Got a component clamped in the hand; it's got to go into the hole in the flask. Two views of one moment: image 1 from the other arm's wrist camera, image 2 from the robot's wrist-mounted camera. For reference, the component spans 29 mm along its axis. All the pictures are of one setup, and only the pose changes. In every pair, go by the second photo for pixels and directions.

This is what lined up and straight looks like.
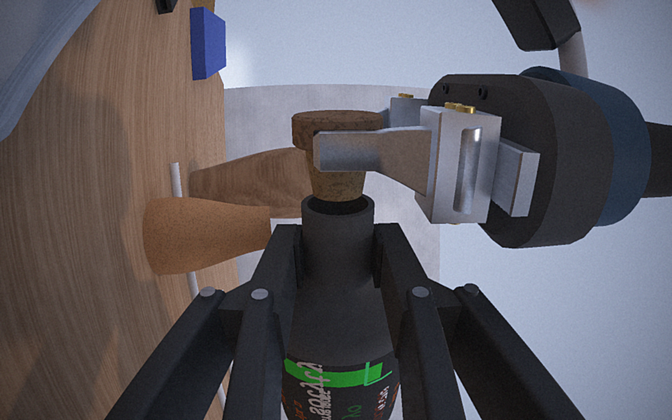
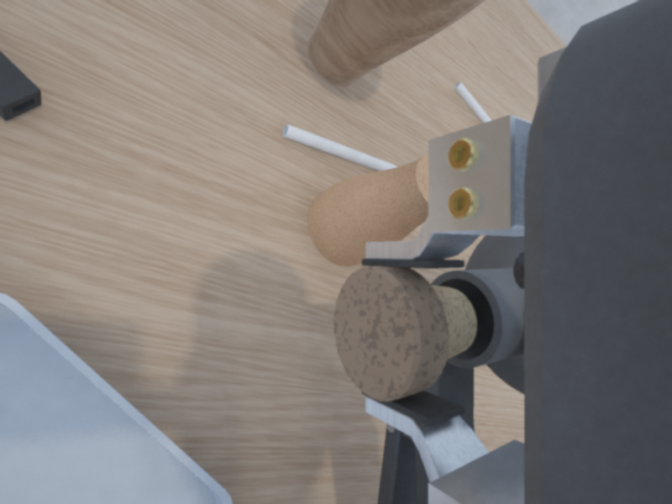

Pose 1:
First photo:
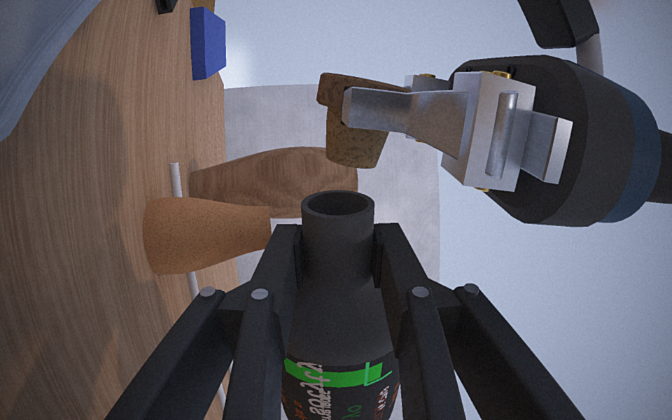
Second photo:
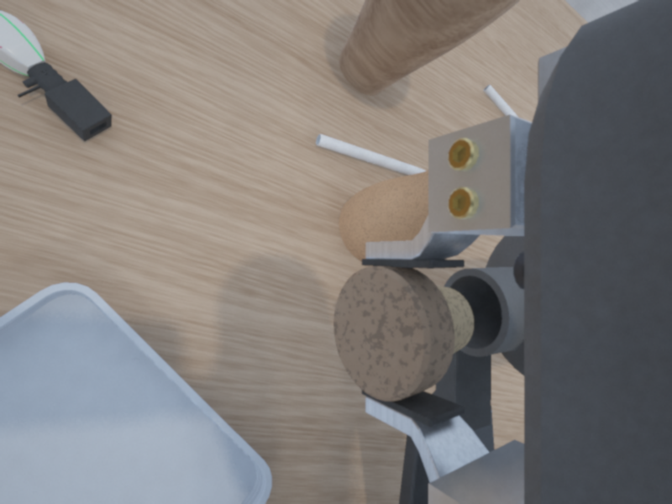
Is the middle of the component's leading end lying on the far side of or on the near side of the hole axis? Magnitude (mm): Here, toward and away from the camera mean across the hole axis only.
5 mm to the near side

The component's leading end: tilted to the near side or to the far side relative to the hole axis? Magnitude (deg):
10 deg to the far side

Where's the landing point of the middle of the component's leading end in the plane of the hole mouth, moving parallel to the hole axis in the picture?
(483, 314)
